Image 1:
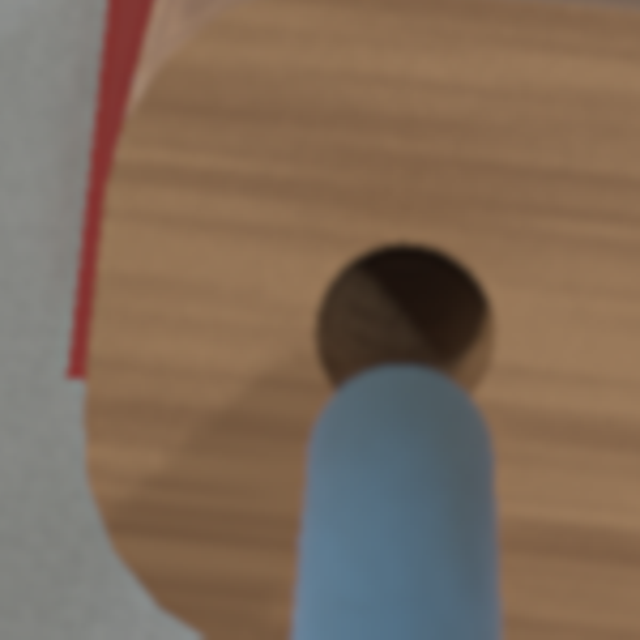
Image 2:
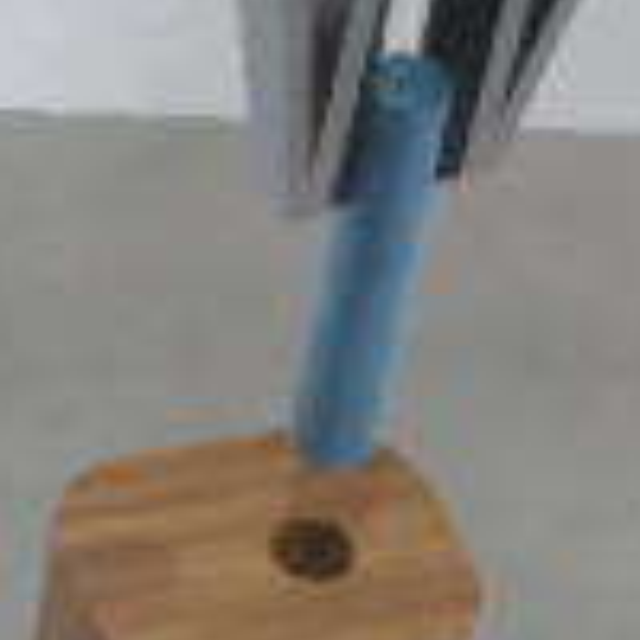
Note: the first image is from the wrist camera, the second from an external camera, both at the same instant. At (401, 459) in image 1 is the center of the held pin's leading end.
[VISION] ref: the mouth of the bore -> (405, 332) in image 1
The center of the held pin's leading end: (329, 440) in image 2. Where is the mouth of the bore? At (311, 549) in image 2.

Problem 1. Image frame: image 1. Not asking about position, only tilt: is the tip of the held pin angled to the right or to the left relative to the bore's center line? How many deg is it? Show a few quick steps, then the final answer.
Tip at (401, 459)
10 mm back along its center line: (399, 570)
If it were straight, that would be at (400, 572)
The difference has a component of 1.7 px to the left
At about 30.08 px/mm, that's 1.7 / 30.08 = 0.1 mm
Its tail end leans asin(0.1 / 10) = 1° that way, so its tip points to the right
Answer: right, 1 degree

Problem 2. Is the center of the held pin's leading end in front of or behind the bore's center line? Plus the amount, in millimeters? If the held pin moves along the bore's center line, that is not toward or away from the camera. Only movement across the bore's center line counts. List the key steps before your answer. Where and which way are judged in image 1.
Image 1: tip at (401, 459), bore at (405, 332)
Image 2: tip at (329, 440), bore at (311, 549)
Let g be the gap along the axis, d the offset away from image 1's camera, and s the offset to the right in image 1
s ≈ -0.1 mm
In image 1 it looks 4.3 mm out along the axis: 0.32 g + 0.95 d = 4.3
In image 2 it looks 8.5 mm out along the axis: 0.73 g + 0.56 d - 0.4 s = 8.5
Solving: g = 10.9 mm, d = 0.8 mm
Answer: behind, 0.8 mm
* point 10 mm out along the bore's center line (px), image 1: (404, 427)
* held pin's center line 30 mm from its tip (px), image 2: (393, 148)
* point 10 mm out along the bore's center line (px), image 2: (331, 456)
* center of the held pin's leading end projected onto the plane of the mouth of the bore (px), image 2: (308, 542)
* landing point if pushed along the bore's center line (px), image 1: (402, 352)
